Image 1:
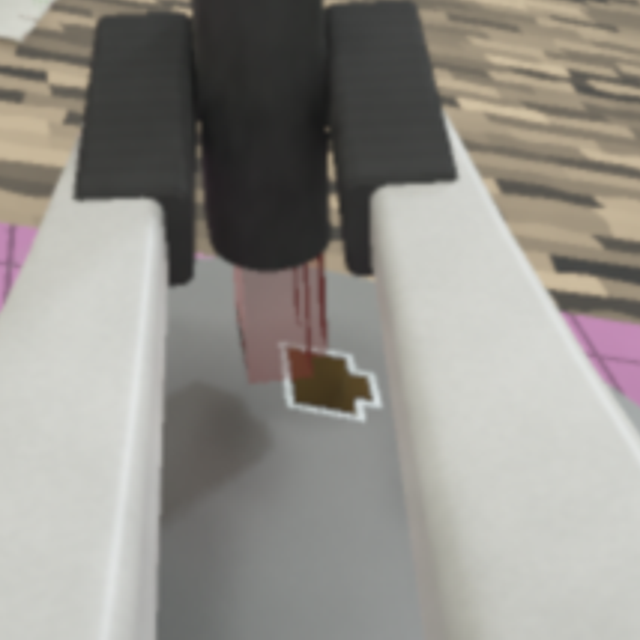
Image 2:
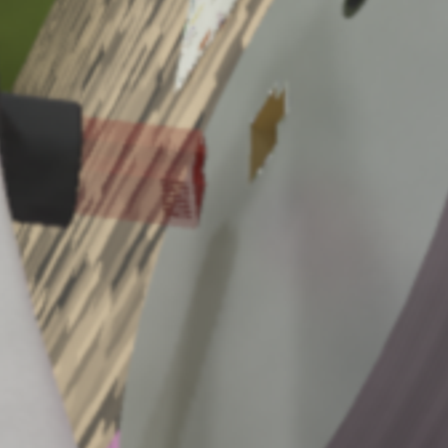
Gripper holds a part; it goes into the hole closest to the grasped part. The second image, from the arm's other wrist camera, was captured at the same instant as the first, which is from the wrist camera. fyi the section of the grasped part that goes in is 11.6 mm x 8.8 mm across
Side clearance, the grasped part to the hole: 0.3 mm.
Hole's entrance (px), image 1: (320, 380)
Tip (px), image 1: (273, 348)
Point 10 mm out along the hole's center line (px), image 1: (342, 299)
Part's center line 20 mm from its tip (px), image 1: (264, 183)
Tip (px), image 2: (198, 178)
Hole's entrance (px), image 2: (263, 133)
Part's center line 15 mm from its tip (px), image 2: (76, 164)
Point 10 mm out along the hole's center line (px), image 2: (188, 101)
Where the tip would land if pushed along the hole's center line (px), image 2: (237, 195)
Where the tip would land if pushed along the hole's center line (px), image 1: (261, 390)
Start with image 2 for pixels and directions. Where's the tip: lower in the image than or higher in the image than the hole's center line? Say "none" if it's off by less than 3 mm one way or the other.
Lower
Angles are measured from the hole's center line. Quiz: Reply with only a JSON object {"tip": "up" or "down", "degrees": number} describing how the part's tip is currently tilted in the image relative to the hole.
{"tip": "up", "degrees": 17}
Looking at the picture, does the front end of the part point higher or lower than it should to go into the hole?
higher
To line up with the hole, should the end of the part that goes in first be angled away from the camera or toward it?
away
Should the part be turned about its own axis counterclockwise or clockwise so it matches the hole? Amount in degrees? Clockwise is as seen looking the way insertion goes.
5 degrees clockwise
